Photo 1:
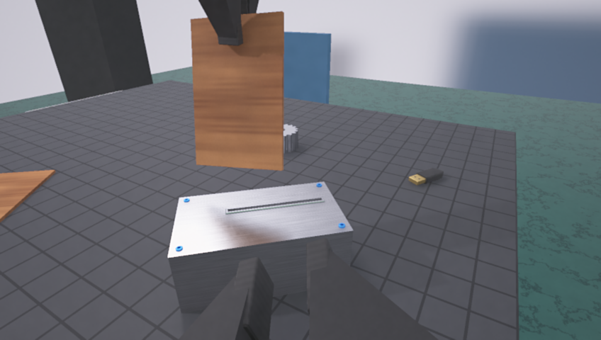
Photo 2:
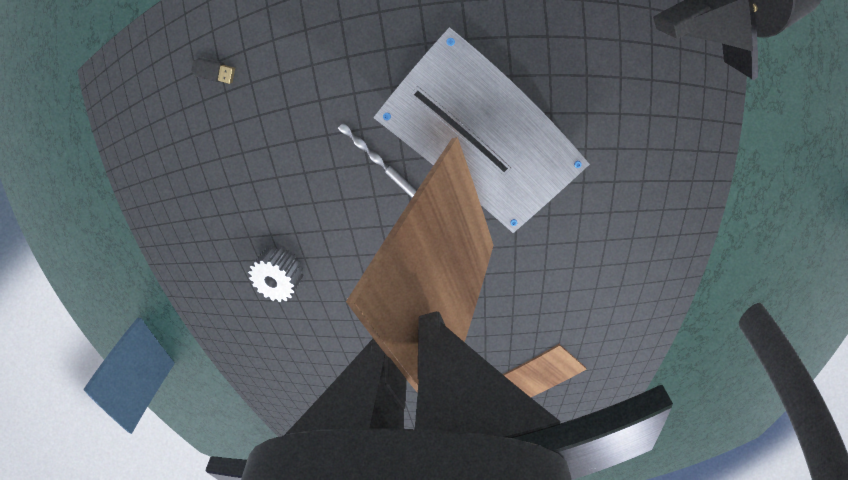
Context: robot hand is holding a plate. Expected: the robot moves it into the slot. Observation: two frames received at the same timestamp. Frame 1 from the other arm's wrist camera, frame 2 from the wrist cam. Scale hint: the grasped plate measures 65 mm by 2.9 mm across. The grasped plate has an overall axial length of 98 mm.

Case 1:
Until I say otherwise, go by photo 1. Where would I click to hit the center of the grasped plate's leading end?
[238, 167]
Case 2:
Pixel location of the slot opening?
[276, 204]
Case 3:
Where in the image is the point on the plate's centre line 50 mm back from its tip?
[236, 92]
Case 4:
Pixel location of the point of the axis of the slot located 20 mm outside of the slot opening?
[275, 178]
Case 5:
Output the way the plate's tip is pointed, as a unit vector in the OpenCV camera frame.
[-0.01, 0.99, 0.17]
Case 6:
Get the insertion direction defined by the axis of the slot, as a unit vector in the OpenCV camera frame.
[0.00, 0.89, 0.45]
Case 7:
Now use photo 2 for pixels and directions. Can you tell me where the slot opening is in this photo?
[462, 131]
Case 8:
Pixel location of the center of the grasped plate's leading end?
[475, 196]
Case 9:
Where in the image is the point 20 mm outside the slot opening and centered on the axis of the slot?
[463, 141]
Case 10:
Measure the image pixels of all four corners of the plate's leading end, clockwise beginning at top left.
[451, 138], [457, 136], [493, 245], [488, 245]
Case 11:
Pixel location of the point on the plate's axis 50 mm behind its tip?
[447, 265]
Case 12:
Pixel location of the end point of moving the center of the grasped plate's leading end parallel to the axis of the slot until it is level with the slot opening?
[473, 179]
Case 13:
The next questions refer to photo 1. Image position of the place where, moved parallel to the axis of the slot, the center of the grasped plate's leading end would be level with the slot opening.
[241, 196]
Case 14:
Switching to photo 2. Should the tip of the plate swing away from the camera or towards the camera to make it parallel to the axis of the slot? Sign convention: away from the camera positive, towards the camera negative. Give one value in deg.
8
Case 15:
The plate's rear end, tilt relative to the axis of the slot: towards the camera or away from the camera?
away
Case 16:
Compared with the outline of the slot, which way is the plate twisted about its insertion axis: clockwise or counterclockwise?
It's twisted clockwise.
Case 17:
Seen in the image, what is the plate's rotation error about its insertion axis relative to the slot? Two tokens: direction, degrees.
clockwise 31
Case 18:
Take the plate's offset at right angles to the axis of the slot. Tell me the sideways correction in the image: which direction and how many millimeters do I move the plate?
Left, 3.3 mm
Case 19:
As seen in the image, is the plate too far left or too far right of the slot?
Too far right
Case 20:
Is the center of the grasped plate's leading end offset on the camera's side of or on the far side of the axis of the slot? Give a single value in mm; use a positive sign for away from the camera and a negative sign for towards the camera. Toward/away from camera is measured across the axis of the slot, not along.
27.9
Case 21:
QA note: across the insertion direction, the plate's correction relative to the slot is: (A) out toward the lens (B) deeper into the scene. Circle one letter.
A
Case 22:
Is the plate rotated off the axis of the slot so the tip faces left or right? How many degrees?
right, 15°
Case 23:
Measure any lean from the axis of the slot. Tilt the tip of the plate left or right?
Left
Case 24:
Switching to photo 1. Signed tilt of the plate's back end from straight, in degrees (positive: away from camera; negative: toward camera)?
+17°
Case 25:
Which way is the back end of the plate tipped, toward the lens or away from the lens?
Away from the lens
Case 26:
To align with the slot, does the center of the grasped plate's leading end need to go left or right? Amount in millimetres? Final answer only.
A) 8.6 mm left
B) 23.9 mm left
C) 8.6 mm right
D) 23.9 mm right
D
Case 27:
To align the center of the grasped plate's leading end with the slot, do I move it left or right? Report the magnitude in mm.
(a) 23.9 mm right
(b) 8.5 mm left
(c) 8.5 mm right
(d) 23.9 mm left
a
